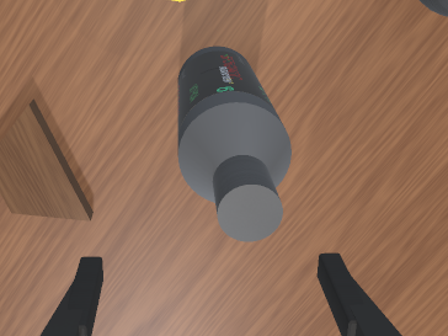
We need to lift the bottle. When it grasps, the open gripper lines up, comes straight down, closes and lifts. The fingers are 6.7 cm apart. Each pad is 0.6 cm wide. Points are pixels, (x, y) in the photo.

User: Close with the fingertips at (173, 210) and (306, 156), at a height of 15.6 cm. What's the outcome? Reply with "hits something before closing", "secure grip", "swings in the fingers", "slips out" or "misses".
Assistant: secure grip
